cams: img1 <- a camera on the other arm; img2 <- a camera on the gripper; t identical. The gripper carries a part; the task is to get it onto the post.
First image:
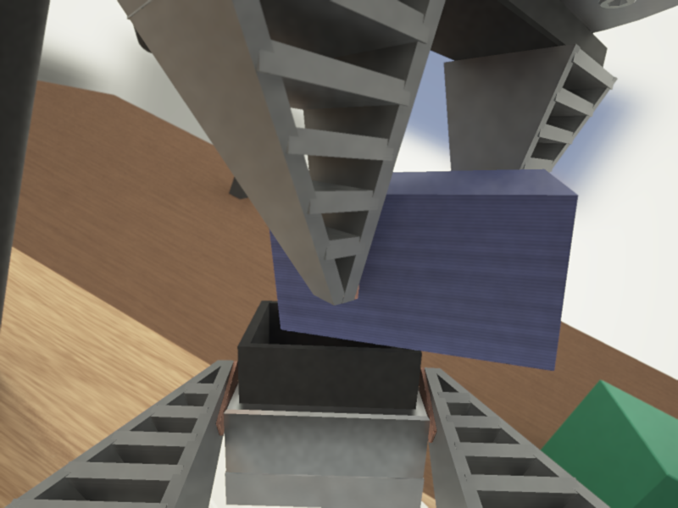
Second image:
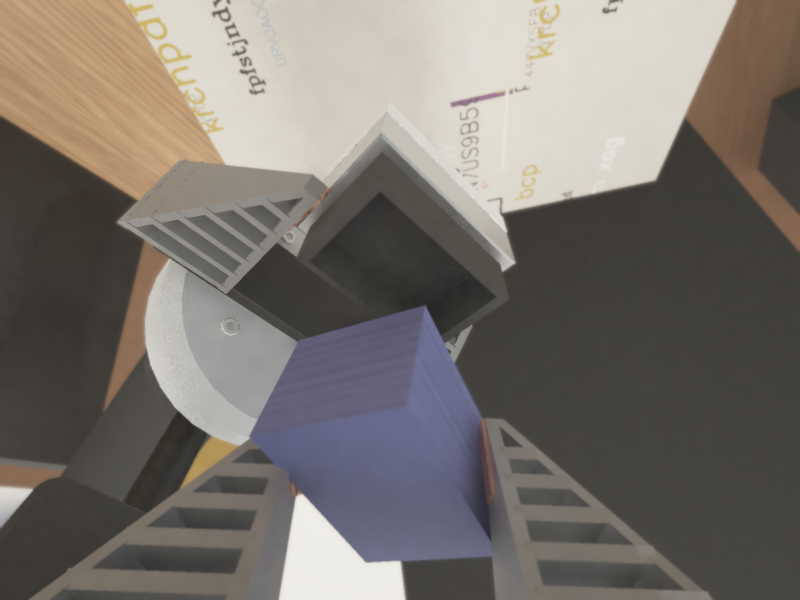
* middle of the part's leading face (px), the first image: [415, 308]
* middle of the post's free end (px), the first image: [331, 323]
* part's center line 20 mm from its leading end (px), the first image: [416, 208]
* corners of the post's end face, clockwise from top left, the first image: [261, 300], [402, 305], [422, 353], [237, 346]
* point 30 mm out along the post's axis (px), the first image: [336, 202]
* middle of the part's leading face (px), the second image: [402, 395]
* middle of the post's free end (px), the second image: [404, 279]
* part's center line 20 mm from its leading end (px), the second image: [387, 474]
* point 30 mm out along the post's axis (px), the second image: [397, 386]
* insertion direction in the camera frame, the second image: [0.04, -0.60, 0.80]
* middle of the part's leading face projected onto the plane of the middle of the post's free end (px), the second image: [404, 356]
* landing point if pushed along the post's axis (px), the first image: [409, 363]

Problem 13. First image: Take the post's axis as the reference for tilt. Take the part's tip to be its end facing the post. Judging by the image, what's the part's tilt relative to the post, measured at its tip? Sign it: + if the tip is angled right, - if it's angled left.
5°

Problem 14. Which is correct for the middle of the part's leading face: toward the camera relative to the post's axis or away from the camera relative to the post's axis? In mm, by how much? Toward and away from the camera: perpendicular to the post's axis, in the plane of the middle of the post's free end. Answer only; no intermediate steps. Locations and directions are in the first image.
toward, 15 mm

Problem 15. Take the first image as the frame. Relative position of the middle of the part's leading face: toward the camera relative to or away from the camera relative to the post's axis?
toward

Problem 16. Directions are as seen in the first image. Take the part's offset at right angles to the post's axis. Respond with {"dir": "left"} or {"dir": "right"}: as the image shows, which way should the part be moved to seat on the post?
{"dir": "left"}

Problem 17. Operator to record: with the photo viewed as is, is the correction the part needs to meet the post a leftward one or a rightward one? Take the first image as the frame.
Leftward

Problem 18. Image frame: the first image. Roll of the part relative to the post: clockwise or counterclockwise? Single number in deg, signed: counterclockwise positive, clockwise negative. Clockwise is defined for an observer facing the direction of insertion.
-21

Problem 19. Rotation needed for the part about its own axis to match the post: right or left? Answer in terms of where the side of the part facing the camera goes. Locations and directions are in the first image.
right

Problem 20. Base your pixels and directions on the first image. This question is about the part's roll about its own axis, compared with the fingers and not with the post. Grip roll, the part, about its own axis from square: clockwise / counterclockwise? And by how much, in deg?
counterclockwise, 27°

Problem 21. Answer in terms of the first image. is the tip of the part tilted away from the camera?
yes

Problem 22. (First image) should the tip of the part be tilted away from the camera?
no

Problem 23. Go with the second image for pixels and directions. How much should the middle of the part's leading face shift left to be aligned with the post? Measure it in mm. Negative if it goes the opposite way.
1
